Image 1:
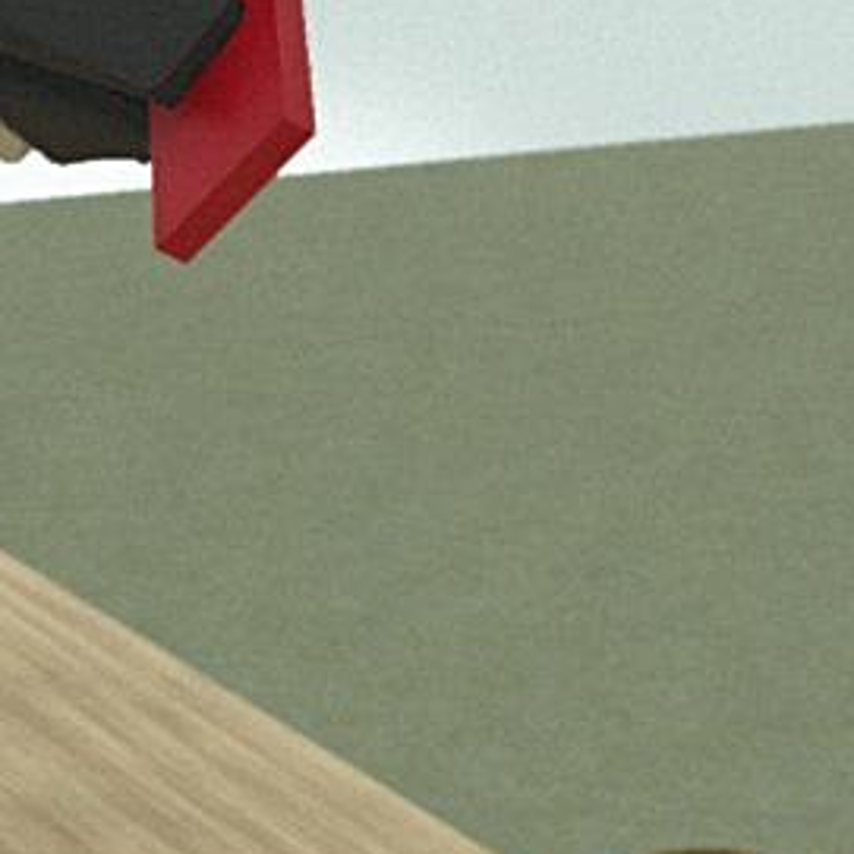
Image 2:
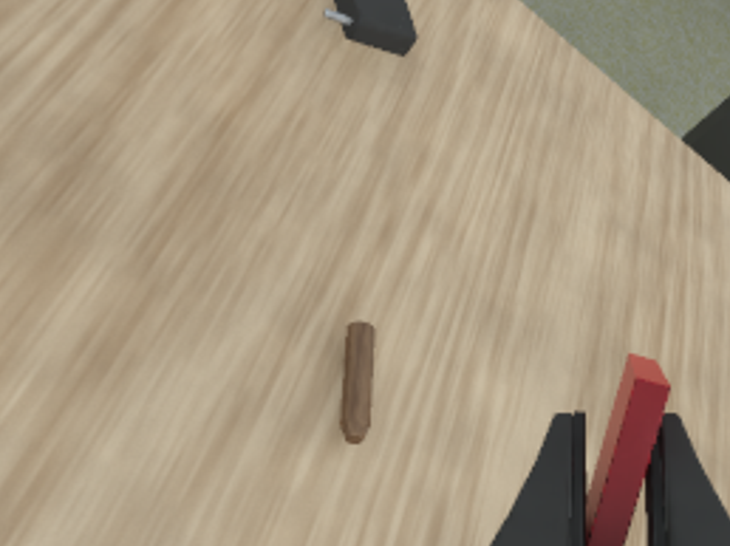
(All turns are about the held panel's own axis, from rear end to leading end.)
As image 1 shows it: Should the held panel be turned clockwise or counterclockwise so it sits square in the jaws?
Clockwise

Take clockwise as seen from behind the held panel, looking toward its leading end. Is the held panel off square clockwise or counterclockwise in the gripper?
Clockwise

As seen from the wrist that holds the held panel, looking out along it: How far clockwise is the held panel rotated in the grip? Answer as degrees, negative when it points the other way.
16

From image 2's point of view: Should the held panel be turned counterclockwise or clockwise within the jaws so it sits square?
Counterclockwise
